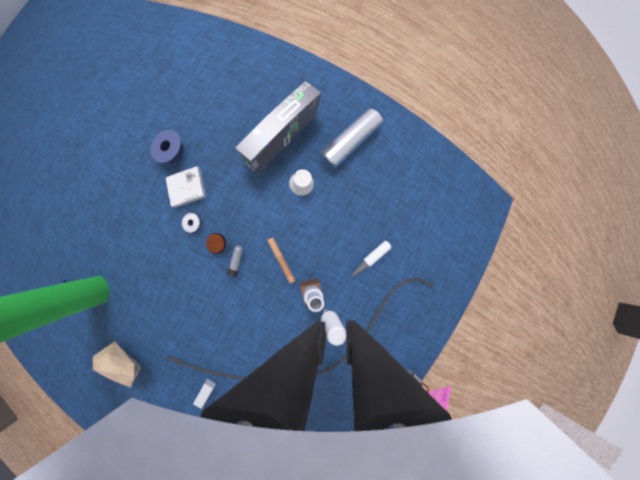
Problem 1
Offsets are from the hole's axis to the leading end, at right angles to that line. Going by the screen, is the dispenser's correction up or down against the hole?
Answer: The correction is down on the screen.
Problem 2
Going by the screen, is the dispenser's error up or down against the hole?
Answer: The error is up on the screen.
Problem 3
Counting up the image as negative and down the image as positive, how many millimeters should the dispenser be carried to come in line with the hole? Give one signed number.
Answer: +3.7 mm
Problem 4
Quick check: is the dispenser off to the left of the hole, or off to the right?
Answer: It's off to the right.
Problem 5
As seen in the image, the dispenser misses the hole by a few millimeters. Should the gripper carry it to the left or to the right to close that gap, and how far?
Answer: To the left, 4.5 mm
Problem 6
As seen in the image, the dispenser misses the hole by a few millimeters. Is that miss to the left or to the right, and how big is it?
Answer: To the right, 4.5 mm
